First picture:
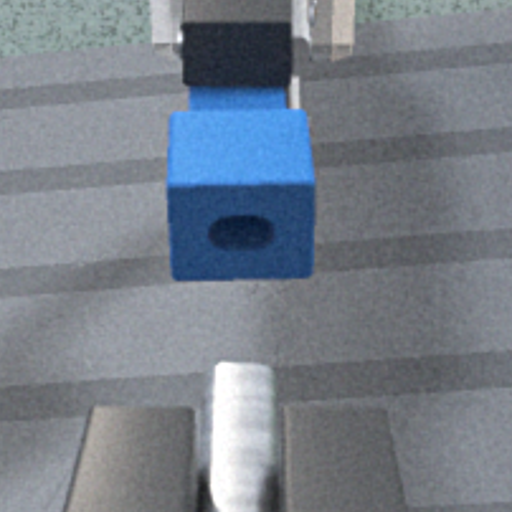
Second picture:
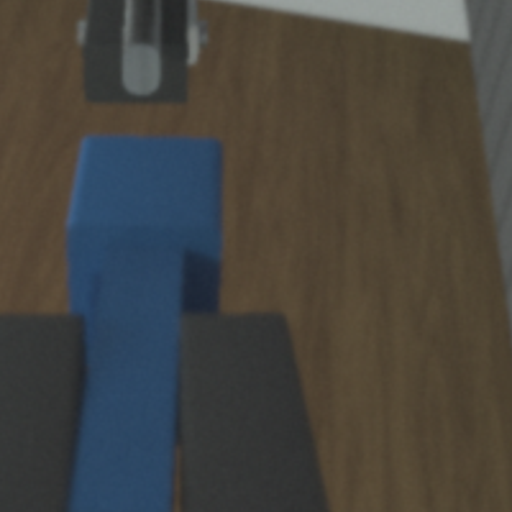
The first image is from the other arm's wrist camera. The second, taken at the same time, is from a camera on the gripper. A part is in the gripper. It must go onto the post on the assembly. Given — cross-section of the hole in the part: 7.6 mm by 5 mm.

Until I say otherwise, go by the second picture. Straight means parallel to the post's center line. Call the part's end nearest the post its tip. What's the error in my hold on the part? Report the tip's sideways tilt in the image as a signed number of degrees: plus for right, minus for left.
2°

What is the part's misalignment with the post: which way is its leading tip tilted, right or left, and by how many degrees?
Right, 2 degrees
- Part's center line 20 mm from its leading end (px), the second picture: [141, 331]

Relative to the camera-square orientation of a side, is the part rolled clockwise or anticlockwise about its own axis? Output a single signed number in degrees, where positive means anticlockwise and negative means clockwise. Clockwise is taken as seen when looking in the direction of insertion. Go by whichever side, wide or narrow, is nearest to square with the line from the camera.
4
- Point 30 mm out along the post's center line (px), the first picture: [244, 208]
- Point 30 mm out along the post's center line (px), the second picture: [134, 221]
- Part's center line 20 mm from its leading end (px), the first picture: [238, 139]
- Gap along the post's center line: 27.5 mm
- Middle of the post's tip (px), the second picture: [141, 69]

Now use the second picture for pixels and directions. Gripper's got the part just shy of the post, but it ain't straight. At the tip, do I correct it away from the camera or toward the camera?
Toward

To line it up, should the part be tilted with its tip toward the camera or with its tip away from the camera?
Tilt it 2° with its tip toward the camera.
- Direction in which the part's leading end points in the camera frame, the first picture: [0.04, 0.62, -0.79]

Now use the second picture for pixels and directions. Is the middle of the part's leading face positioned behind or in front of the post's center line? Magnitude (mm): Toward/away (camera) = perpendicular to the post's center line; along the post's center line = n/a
In front, 0.4 mm
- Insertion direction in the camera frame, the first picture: [0.00, 0.59, -0.81]
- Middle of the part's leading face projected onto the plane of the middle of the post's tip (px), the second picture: [156, 67]
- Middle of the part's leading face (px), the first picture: [241, 233]
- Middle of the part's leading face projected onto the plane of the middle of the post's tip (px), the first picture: [237, 395]

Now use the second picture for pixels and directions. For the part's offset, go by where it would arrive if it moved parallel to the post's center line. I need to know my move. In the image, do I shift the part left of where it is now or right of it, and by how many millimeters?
Left of it, 1.8 mm
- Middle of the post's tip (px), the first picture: [240, 381]

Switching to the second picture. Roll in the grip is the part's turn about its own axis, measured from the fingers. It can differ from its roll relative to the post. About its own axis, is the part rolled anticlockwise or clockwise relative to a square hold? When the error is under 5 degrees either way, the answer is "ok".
ok
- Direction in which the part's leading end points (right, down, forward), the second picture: [0.02, -0.53, 0.85]
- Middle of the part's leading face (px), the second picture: [152, 204]

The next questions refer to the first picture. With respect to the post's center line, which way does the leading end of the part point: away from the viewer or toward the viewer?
Away

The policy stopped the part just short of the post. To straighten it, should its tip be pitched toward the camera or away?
Its tip should be pitched toward the camera.
